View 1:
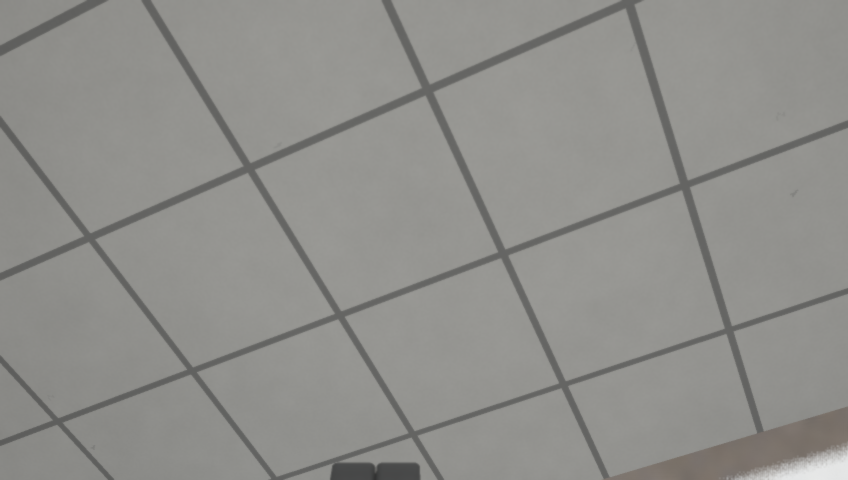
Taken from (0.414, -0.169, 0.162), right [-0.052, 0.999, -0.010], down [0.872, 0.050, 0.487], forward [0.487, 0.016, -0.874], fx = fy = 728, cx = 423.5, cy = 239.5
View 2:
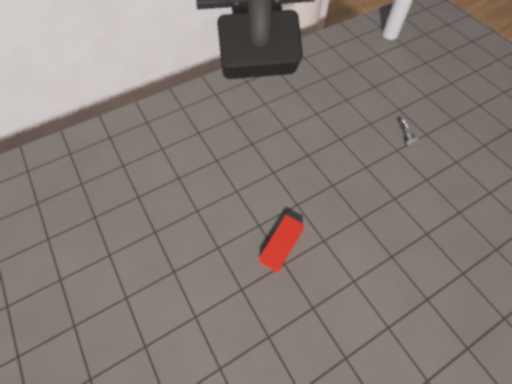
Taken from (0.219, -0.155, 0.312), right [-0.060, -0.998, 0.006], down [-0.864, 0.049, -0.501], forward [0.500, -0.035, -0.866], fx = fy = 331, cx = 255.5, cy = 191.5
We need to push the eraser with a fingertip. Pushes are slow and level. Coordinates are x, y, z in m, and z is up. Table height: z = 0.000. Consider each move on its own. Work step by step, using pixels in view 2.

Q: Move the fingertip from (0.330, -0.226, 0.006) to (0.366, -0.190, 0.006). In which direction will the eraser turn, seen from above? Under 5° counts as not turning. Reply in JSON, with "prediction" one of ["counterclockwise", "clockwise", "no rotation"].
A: Center of mass: (282, 243)
Path: (320, 247) to (280, 215)
Looking along the push, its line passes 0.021 m right of the center of mass.
Pushing on the right turns it counterclockwise.
Answer: {"prediction": "counterclockwise"}

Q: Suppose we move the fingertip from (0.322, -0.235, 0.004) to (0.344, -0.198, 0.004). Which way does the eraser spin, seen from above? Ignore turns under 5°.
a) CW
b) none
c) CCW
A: Center of mass: (282, 243)
Path: (330, 254) to (289, 236)
Looking along the push, its line passes 0.011 m right of the center of mass.
Pushing on the right turns it counterclockwise.
Answer: c

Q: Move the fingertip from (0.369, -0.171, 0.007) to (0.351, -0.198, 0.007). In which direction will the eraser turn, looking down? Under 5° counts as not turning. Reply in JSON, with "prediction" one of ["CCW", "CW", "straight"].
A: Center of mass: (282, 243)
Path: (261, 213) to (288, 228)
Looking along the push, its line passes 0.017 m left of the center of mass.
Pushing on the left turns it clockwise.
Answer: {"prediction": "CW"}

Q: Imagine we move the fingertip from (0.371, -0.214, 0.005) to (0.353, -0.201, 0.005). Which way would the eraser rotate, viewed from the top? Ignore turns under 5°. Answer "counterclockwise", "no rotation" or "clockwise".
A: Center of mass: (282, 243)
Path: (301, 210) to (291, 227)
The line of the push goes through the center of mass.
That leaves almost no lever to turn it.
Answer: no rotation
